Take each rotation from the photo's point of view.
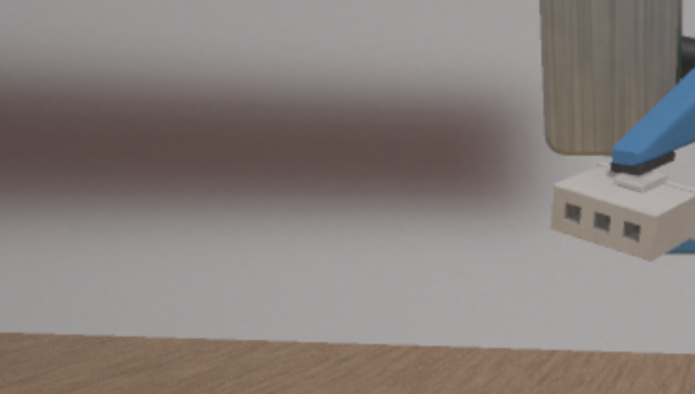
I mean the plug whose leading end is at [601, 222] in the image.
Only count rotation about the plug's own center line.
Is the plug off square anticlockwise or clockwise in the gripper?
clockwise

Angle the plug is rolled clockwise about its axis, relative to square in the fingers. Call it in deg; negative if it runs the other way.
8.1
